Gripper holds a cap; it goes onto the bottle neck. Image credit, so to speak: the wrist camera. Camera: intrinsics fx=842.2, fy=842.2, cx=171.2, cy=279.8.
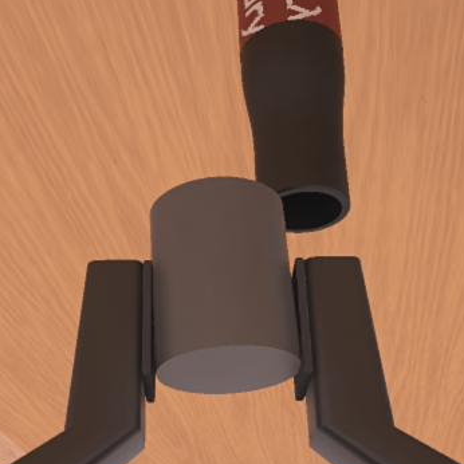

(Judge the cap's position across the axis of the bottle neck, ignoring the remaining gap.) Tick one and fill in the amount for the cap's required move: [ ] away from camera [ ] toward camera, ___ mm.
Away from camera, 15.6 mm
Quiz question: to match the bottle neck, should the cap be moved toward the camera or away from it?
Away from it
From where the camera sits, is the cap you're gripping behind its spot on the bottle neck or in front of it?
In front
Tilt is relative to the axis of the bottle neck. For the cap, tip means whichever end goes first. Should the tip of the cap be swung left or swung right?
It should be swung right.
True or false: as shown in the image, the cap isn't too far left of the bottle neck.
False
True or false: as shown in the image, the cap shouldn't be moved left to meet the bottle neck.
True
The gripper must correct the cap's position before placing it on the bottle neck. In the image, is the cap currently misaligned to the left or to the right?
To the left
